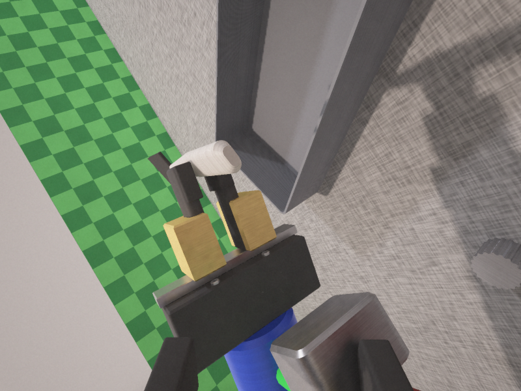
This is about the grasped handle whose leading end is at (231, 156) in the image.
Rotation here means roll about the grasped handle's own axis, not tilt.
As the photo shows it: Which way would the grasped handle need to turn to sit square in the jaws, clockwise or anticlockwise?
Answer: Clockwise
